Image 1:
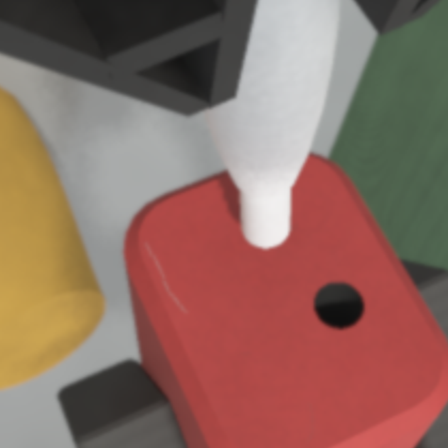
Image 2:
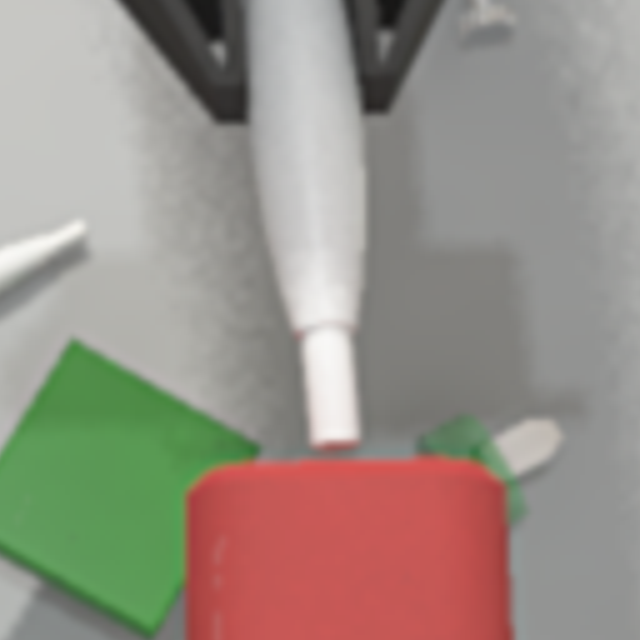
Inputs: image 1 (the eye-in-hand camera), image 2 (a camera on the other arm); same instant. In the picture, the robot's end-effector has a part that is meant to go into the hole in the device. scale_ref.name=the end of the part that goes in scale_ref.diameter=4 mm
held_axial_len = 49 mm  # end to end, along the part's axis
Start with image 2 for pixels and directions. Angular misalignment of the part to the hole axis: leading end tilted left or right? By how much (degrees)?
4 degrees right
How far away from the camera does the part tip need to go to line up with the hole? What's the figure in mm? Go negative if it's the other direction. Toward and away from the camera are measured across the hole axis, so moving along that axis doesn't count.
-7.2
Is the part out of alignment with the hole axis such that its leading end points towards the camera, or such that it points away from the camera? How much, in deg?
2 degrees towards
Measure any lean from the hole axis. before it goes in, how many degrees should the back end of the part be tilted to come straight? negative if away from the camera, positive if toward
+2°
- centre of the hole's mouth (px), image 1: (339, 305)
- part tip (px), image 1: (265, 227)
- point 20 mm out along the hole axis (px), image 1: (376, 191)
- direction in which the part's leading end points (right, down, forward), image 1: [0.00, 0.48, 0.88]
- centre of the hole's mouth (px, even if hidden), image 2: (393, 489)
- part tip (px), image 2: (336, 445)
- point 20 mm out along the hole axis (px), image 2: (384, 237)
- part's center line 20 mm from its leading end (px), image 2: (313, 213)
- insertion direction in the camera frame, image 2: [0.02, 0.98, -0.21]
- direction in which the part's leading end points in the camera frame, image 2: [0.09, 0.97, -0.24]
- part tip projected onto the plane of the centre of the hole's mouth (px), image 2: (338, 508)
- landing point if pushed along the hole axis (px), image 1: (262, 253)
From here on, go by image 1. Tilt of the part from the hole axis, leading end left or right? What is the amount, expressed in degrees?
4 degrees right
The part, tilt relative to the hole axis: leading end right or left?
right
